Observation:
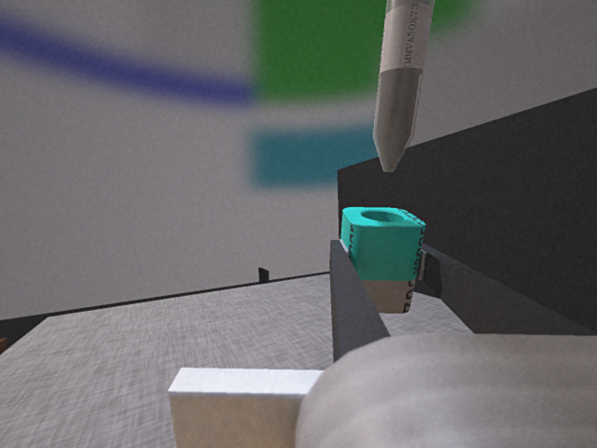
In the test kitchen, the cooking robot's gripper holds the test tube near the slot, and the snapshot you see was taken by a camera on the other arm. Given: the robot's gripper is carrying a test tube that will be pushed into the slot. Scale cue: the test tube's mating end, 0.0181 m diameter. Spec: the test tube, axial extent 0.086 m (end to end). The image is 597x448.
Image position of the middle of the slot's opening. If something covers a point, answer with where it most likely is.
(382, 215)
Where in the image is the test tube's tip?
(388, 171)
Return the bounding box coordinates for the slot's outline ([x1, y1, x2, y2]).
[361, 209, 404, 221]
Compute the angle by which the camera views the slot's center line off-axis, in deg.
75
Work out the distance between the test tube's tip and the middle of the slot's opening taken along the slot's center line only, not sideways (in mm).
22
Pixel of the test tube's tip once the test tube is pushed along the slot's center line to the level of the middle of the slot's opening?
(382, 215)
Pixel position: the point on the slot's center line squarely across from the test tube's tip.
(388, 171)
